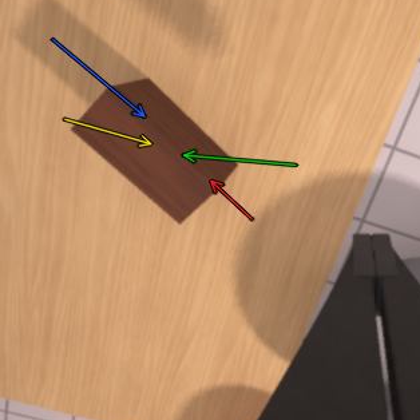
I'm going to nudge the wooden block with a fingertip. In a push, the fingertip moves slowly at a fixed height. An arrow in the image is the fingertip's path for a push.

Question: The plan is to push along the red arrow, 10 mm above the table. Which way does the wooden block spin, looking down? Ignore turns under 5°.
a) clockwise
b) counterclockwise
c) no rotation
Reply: c
